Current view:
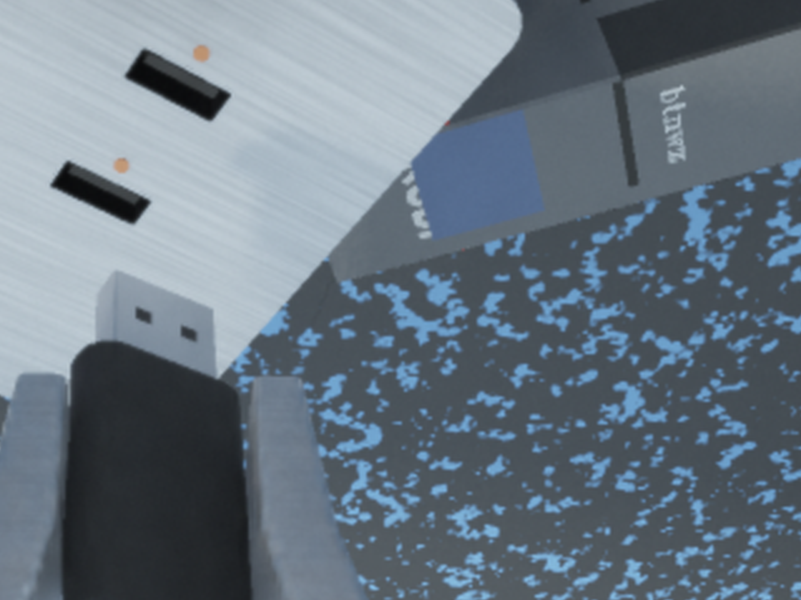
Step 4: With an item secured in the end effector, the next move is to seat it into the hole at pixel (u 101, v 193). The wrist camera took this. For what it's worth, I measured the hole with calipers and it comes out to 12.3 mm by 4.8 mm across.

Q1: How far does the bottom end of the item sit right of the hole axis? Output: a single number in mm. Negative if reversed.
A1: 6.6
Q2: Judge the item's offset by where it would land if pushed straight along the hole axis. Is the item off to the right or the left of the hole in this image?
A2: The right
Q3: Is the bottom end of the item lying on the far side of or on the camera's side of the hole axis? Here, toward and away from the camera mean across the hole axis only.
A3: camera's side
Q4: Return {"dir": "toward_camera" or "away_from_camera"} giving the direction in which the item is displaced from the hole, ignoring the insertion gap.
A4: {"dir": "toward_camera"}
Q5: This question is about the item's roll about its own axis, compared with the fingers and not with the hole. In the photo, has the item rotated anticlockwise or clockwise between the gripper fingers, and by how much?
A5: It has rotated 29° clockwise between the fingers.
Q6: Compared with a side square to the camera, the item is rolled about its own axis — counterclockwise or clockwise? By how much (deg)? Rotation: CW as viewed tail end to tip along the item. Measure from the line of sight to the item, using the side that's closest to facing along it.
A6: clockwise, 29°
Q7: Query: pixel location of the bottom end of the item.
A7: (155, 301)
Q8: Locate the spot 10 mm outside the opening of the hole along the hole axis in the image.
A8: (98, 244)
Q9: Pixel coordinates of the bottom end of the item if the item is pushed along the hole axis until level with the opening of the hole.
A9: (156, 136)
